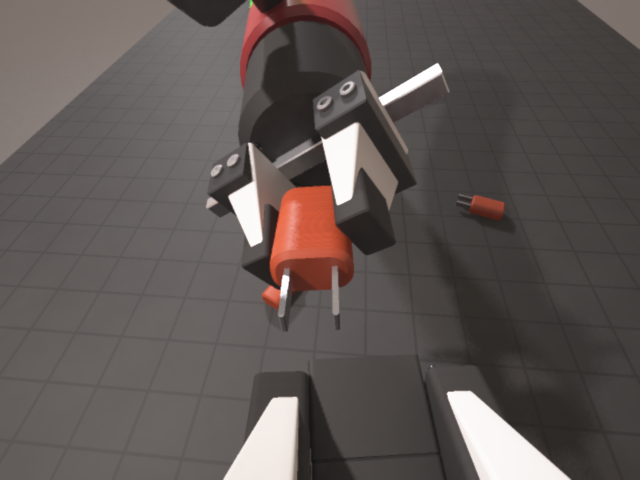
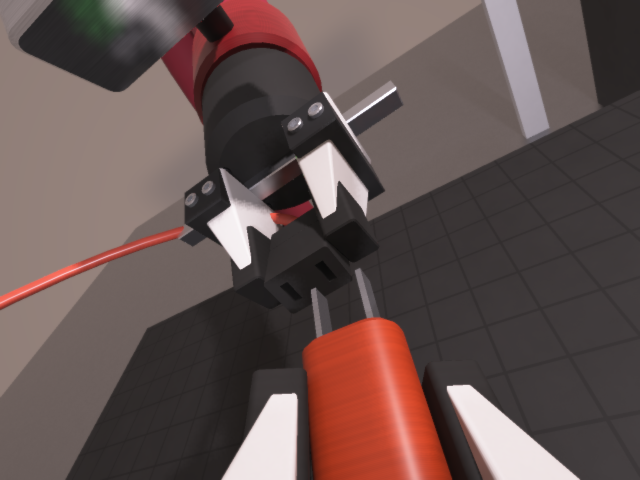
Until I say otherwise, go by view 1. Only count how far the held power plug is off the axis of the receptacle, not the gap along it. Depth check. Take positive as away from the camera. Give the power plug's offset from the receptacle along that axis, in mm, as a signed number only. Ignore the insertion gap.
-1.8
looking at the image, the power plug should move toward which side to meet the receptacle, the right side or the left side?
the right side
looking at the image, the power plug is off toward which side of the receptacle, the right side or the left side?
the left side
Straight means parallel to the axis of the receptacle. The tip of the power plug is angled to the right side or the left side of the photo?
It is angled to the left side.
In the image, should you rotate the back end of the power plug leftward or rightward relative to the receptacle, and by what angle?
Leftward, 3°
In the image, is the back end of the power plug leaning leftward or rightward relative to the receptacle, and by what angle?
Rightward, 3°
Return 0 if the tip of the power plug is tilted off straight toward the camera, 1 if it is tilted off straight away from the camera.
0
